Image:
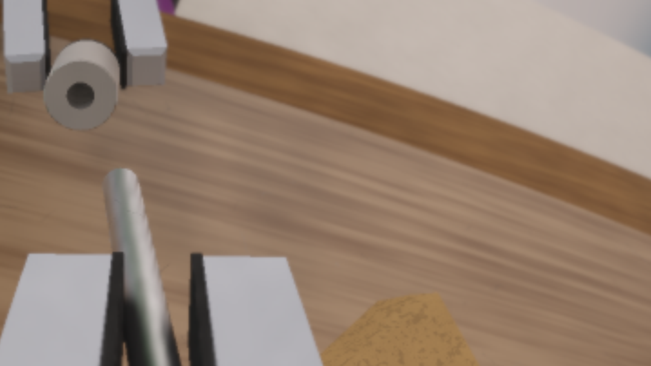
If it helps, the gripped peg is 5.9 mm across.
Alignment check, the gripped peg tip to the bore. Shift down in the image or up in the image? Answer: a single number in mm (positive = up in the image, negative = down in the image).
-0.4
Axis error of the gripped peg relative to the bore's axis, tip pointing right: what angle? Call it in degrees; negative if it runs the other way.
-5.1
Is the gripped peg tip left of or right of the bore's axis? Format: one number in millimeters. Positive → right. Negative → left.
10.2
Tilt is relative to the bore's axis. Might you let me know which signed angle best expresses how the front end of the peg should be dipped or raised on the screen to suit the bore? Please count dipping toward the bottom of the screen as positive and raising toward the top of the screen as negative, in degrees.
+4.8°
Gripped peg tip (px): (120, 185)
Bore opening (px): (80, 95)
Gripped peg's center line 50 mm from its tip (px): (154, 363)
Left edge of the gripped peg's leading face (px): (102, 185)
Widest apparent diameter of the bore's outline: 28 px
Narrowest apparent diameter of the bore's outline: 27 px
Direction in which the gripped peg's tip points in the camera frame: [-0.10, -0.52, 0.85]
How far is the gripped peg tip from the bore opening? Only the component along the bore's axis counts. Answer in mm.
Hard to tell when looking along the axis: about 49 to 70 mm. A side view would help.
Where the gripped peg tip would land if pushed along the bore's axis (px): (125, 93)
